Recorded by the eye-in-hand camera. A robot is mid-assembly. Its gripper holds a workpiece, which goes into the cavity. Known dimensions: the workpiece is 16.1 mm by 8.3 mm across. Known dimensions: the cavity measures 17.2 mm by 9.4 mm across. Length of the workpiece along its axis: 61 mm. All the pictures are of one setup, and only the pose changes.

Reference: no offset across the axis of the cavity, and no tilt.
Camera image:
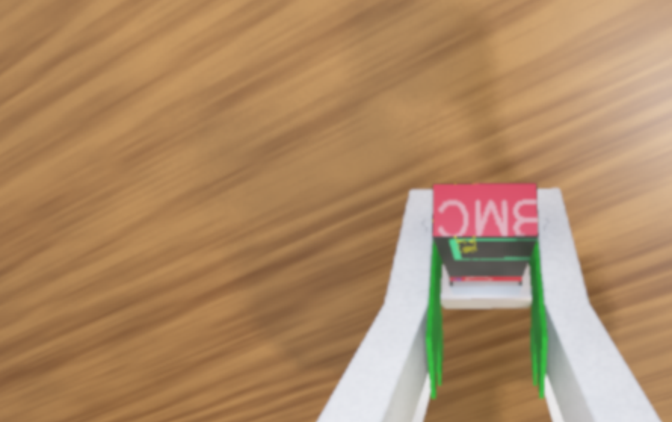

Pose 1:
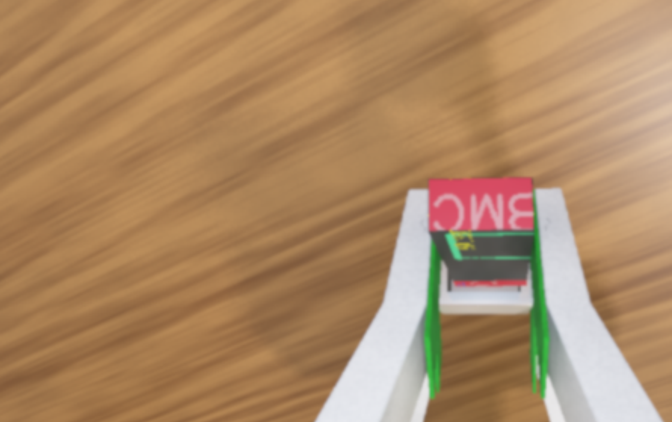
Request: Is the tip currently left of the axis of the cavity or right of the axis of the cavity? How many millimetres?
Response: 1.7 mm right

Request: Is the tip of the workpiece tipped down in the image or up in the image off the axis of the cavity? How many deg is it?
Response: 2° down

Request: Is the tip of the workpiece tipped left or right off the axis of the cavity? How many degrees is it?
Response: 1° right

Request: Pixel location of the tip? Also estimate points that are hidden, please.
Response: (490, 268)

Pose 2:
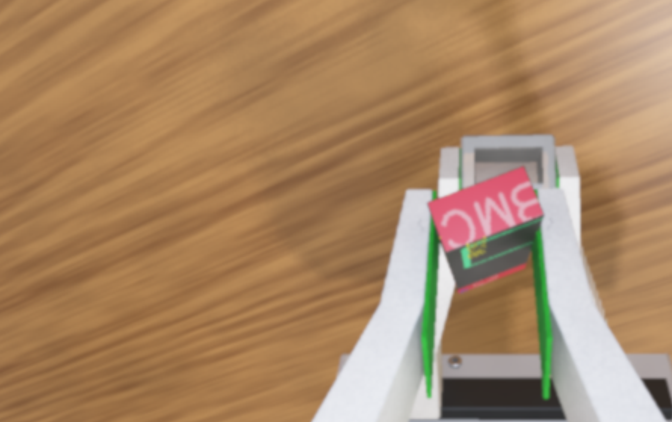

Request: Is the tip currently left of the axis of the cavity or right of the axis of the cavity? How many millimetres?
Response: 6.1 mm left

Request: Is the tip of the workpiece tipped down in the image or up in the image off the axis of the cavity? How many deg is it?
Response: 5° down

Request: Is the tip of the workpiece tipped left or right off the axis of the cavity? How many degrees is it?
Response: 0°

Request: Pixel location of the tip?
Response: (485, 264)

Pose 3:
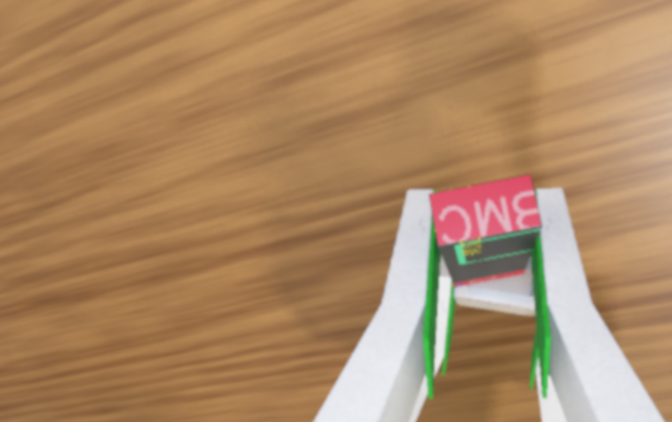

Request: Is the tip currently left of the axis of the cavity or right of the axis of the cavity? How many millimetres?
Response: 4.3 mm left

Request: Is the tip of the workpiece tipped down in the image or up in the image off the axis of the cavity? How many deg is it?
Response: 0°

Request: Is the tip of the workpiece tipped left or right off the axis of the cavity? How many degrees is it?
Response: 0°

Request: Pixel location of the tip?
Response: (485, 263)

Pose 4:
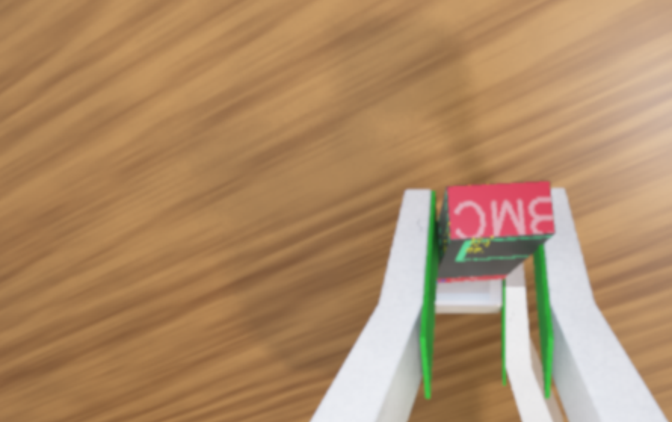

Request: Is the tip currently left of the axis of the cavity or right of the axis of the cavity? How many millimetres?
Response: 3.3 mm right

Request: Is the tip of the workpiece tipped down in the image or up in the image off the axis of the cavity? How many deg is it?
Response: 0°

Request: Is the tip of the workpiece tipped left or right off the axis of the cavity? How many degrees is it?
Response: 6° left

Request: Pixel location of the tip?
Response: (467, 263)

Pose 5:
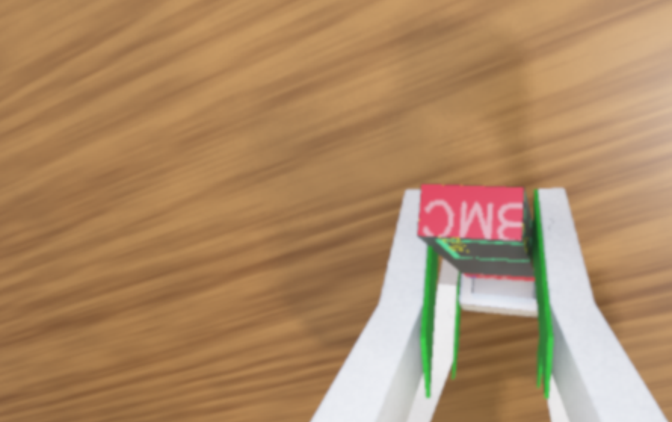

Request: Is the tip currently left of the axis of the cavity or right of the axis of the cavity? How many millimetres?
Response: 1.1 mm left

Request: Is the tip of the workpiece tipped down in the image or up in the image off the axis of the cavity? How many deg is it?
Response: 1° down

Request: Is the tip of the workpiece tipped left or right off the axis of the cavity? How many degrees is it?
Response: 6° right

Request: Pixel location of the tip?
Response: (502, 261)

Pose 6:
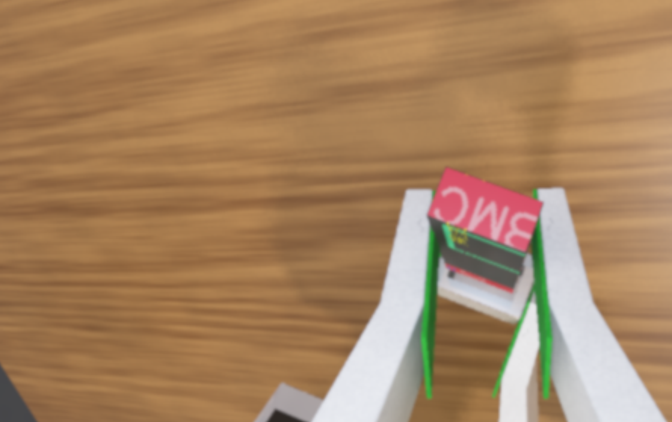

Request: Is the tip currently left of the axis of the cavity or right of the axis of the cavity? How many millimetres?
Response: 0.1 mm left

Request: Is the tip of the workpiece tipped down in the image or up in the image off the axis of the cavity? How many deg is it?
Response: 0°

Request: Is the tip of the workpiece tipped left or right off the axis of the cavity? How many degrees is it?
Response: 0°

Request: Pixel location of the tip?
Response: (485, 264)

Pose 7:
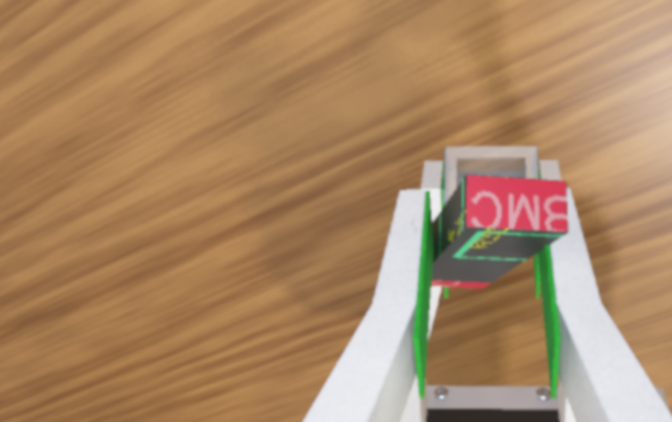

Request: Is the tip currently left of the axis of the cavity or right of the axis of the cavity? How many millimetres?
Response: 10.2 mm left

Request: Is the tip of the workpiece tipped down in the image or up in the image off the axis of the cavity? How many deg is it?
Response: 2° down

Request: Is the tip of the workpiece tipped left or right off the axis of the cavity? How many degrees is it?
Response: 13° left

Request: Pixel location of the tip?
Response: (448, 268)
